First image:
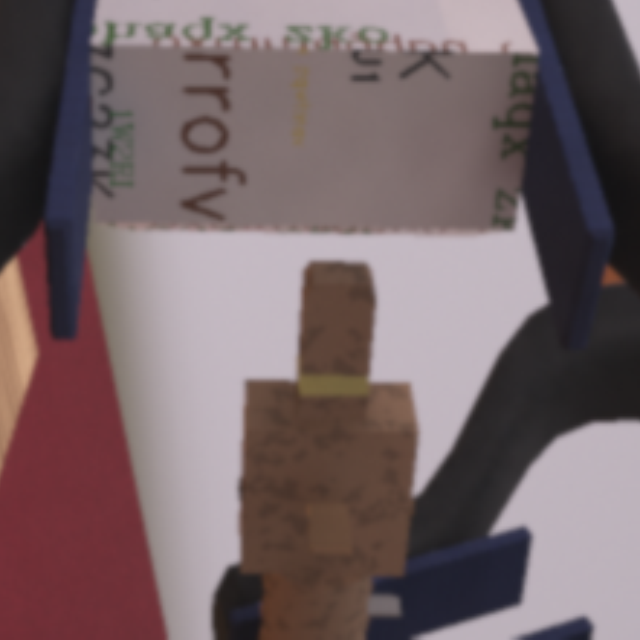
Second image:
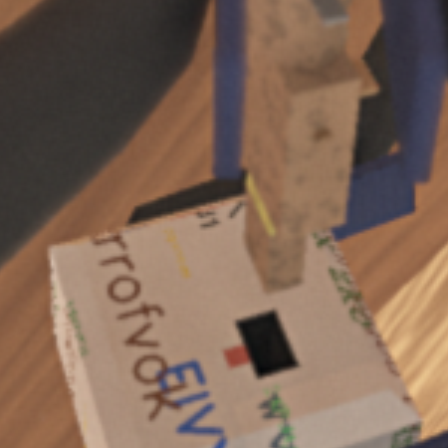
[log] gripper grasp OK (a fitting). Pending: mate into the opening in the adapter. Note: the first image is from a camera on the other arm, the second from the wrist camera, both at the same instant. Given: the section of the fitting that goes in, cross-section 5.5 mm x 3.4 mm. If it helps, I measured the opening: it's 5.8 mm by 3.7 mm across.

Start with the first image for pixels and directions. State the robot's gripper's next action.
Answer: It's lined up and straight, so push it straight in.
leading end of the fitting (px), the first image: x=340, y=272
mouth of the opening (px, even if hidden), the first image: x=347, y=159
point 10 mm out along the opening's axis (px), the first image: x=339, y=267
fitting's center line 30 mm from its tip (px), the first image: x=319, y=551
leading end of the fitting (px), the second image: x=272, y=270
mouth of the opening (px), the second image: x=266, y=343
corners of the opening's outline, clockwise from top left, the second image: x=236, y=322, x=274, y=311, x=297, y=365, x=258, y=377
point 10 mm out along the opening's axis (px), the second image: x=271, y=273
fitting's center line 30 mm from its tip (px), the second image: x=291, y=18
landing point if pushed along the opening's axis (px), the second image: x=266, y=344
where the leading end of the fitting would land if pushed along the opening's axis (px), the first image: x=348, y=158
